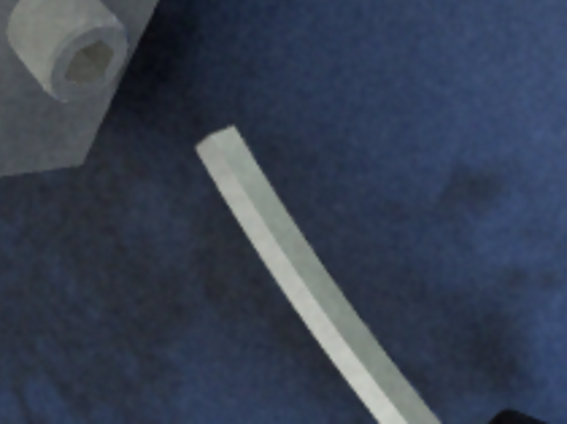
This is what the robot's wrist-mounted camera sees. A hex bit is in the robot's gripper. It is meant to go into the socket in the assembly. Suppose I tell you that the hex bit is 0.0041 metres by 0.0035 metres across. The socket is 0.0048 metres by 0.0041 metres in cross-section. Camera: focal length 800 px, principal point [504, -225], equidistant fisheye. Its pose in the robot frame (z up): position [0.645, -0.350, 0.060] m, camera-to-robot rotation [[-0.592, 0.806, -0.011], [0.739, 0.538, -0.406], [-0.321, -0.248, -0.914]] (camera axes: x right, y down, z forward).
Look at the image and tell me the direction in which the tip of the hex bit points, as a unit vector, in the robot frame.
[-0.23, -0.97, 0.01]

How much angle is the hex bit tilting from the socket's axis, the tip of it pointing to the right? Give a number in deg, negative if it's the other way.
17

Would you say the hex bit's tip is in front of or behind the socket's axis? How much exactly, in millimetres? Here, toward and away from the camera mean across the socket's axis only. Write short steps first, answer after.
Tip at [216, 136], socket at [89, 64]
Gap along the axis ≈ 9.1 mm
Pushed straight in, it lands at [143, 64]
Its miss has a component of 37.1 px away from the viewer
Scale that way ≈ 7.14 px/mm
Offset = 37.1 / 7.14 = 5.2 mm
Answer: Behind, 5.2 mm

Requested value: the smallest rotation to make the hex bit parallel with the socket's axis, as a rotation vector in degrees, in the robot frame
[1, 0, 21]

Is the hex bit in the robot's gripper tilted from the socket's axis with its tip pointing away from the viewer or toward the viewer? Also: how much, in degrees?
Toward, 12 degrees

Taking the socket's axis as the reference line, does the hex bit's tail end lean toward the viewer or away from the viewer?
Away

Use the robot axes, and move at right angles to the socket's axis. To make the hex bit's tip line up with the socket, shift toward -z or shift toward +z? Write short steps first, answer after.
Move to the right ≈ -3.2 mm, along [-0.82, -0.11, -0.56]
Move away from the viewer ≈ -5.2 mm, along [0.56, 0.07, -0.83]
z: -3.2 × -0.56 + -5.2 × -0.83 = 6.1 mm
Answer: +z
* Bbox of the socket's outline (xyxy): [65, 41, 113, 86]
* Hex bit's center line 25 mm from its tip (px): [404, 413]
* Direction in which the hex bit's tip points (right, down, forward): [-0.58, -0.71, 0.39]
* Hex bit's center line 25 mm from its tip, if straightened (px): [482, 350]
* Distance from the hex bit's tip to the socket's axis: 6.1 mm
